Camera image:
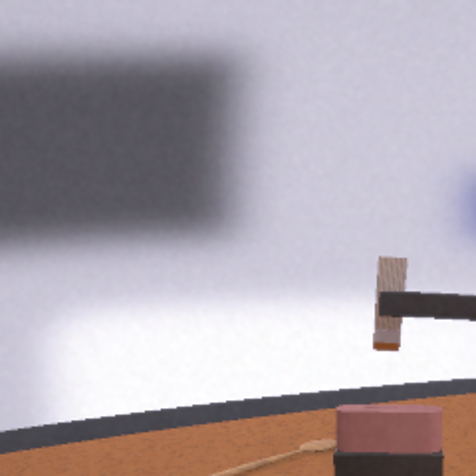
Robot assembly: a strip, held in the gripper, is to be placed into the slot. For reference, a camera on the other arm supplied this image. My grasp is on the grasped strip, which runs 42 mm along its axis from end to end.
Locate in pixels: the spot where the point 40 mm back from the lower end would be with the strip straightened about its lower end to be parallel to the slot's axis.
[387, 258]
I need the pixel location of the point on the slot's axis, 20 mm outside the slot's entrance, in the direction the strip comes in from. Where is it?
[381, 362]
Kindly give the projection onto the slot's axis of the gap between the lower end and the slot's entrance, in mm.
25 mm
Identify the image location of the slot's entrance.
[381, 407]
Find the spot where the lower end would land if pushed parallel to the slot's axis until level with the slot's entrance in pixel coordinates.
[385, 407]
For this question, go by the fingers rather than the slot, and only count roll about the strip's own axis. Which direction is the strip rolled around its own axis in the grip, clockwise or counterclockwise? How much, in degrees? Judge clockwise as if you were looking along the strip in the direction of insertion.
Can't tell exactly from this view: somewhere between 22° clockwise and 12° counterclockwise. A closer look or another angle would help.
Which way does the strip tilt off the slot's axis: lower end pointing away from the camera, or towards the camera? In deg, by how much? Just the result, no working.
Away, 19°
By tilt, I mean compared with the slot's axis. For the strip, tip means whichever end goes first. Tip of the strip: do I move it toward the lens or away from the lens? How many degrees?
Toward the lens, 19°
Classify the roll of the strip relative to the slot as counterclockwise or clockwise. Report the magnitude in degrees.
Hard to tell from this view: somewhere between 9° clockwise and 25° counterclockwise. I'd look again from closer, or from another side.
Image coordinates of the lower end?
[386, 350]
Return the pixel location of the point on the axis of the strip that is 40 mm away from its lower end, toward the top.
[392, 262]
